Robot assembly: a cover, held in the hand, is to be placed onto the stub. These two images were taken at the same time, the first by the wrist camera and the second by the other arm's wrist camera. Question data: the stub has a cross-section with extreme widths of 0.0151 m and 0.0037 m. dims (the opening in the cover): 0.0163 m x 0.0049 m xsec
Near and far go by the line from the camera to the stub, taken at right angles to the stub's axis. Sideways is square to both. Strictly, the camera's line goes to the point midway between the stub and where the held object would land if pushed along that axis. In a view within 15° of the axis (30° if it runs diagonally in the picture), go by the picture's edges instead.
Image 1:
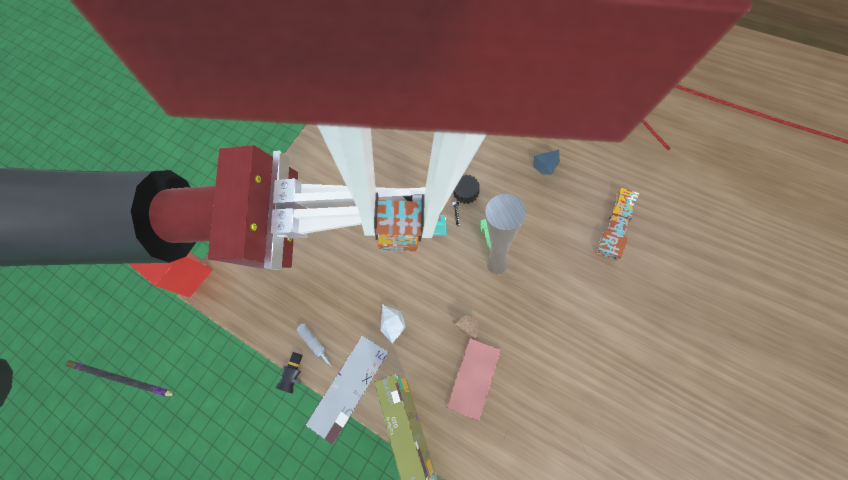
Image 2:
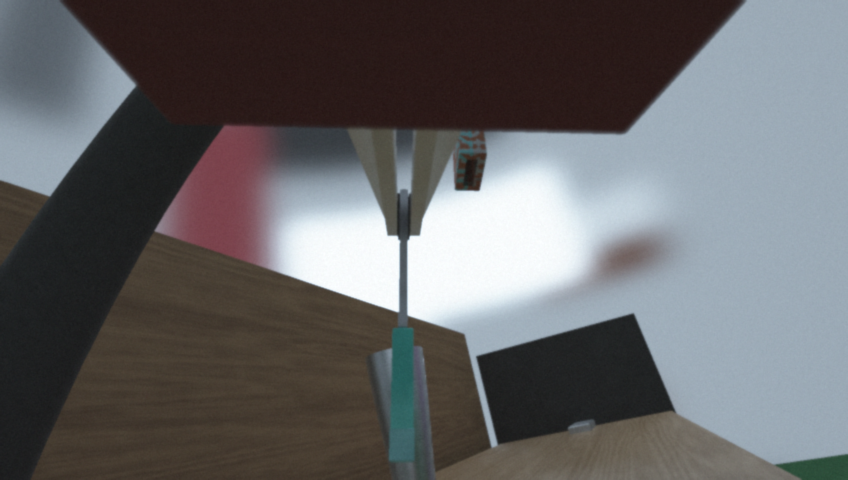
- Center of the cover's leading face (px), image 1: (397, 241)
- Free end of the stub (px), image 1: (424, 196)
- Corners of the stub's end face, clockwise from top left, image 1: (413, 195), (434, 194), (434, 197), (413, 198)
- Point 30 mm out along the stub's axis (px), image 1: (418, 181)
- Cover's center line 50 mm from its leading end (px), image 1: (398, 227)
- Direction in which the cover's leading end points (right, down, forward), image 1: [-0.07, 0.14, 0.99]
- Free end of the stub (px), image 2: (404, 197)
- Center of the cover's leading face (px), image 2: (470, 173)
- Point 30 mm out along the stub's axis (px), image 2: (404, 147)
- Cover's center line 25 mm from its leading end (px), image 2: (467, 137)
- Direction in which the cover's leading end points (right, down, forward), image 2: [-0.01, 0.80, -0.60]
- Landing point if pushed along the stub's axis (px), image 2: (470, 178)
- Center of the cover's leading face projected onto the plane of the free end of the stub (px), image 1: (398, 242)
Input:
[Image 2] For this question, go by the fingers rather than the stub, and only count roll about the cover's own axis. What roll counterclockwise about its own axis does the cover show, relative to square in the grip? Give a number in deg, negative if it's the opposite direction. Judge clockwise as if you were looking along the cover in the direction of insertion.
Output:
0
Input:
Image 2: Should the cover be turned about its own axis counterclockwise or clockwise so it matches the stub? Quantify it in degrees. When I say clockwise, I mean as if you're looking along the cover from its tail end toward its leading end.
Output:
Counterclockwise, 1°
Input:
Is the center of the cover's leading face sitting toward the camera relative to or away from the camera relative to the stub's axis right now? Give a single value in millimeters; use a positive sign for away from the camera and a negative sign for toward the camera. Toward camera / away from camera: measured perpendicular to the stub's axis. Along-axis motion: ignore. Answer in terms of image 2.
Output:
-13.0
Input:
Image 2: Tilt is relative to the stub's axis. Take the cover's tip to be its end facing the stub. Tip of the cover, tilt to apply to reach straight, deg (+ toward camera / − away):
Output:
-10°
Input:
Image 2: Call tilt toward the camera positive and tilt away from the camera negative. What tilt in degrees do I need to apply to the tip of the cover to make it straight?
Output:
-10°
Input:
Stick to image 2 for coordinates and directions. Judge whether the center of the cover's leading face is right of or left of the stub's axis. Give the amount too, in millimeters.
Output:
Right, 30.9 mm
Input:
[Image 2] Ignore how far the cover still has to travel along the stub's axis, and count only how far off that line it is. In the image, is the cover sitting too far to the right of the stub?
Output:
Yes
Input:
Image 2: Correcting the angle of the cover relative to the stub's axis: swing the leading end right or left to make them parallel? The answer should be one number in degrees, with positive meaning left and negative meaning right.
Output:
-1
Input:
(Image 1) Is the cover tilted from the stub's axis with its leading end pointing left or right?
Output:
Left
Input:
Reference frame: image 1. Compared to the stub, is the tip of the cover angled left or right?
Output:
Left.
